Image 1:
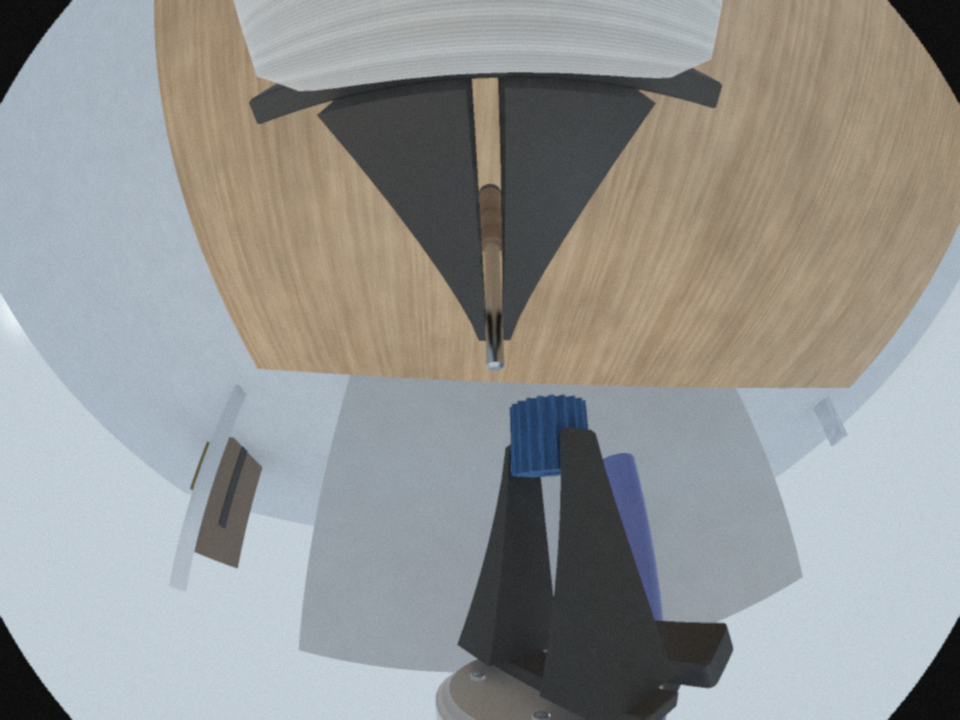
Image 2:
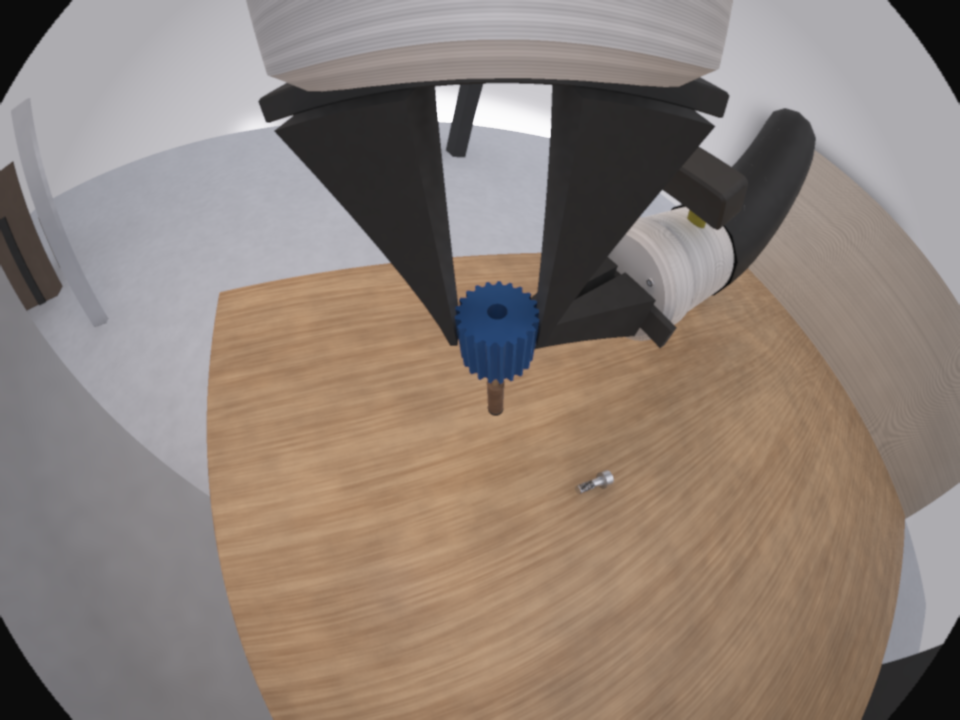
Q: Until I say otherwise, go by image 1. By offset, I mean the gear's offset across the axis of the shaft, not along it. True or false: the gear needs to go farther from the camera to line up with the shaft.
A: False

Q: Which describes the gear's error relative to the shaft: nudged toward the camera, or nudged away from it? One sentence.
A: It's nudged away from the camera.

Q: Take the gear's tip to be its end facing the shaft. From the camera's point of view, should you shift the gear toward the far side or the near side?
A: The near side

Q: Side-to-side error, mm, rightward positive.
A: 17.2 mm

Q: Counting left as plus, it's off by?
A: -17.2 mm
